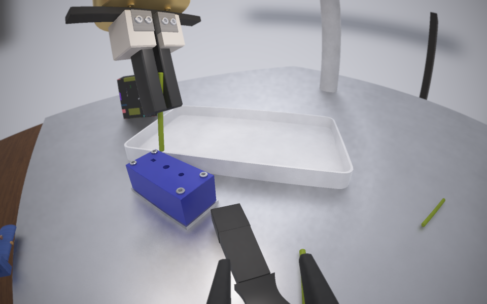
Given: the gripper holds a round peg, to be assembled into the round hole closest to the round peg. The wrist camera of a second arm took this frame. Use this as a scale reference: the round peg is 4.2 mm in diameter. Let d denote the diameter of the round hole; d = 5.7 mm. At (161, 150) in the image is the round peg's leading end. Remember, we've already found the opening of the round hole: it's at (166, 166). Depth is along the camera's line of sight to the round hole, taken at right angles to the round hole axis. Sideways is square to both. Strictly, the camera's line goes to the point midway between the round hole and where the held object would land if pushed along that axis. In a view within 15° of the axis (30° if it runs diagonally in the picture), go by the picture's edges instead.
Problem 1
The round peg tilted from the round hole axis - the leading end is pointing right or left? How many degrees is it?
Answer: 6.9° left
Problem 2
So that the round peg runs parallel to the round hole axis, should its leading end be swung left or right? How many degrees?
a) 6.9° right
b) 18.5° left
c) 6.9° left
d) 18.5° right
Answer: a
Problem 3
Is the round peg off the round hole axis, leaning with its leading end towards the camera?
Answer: yes
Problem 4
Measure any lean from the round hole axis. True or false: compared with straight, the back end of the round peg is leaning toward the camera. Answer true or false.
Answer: false
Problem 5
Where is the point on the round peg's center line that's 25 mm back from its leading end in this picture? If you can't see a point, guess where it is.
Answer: (160, 119)
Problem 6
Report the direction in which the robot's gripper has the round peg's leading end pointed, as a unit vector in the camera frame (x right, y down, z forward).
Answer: [-0.07, 0.93, 0.36]
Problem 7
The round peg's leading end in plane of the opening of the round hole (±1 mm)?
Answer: no
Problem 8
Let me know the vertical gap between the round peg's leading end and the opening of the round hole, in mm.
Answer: 14.4
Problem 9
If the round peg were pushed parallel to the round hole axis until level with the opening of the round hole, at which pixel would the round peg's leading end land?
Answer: (164, 166)
